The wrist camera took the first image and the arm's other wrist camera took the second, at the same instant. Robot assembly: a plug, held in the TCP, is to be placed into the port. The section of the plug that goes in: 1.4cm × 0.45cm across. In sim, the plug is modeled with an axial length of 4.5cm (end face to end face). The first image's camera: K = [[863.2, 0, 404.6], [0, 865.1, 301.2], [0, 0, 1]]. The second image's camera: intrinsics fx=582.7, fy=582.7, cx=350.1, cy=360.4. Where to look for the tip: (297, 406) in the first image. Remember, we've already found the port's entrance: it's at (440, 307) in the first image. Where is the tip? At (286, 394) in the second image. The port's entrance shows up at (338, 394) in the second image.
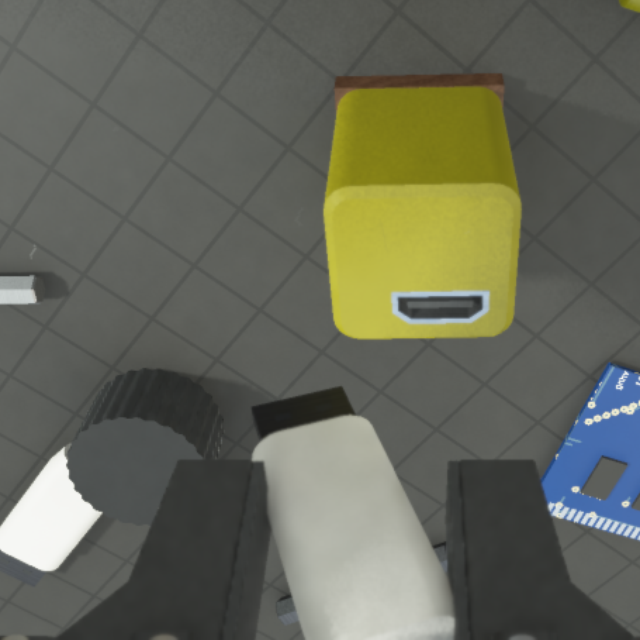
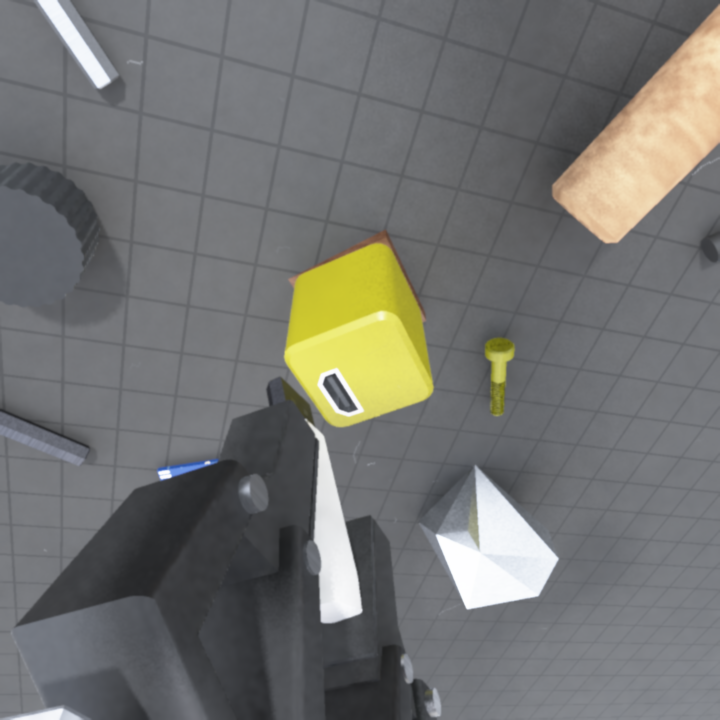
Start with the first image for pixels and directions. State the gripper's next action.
Swing the plug's back end 19° left and 8° away from the camera, pivoting on its tip. Shift the plug 22.2 mm right and 2.9 mm toward the camera. Then guide it straight in.

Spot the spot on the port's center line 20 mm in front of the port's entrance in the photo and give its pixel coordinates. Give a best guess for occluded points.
(444, 390)

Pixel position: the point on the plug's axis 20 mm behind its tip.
(333, 496)

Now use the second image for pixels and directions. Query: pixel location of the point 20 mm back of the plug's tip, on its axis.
(304, 479)

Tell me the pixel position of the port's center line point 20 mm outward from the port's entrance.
(337, 450)

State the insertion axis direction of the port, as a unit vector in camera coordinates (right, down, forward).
[0.00, -0.62, 0.78]

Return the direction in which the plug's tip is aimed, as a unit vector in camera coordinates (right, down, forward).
[-0.23, -0.79, 0.57]

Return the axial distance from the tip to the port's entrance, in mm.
21.9

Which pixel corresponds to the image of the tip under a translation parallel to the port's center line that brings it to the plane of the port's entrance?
(294, 333)

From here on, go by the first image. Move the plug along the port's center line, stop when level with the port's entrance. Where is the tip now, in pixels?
(310, 314)

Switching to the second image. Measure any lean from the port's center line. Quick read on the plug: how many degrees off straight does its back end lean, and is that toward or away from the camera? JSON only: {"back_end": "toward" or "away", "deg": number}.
{"back_end": "away", "deg": 14}

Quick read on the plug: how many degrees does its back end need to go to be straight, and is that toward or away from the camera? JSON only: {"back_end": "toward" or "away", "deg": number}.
{"back_end": "toward", "deg": 14}
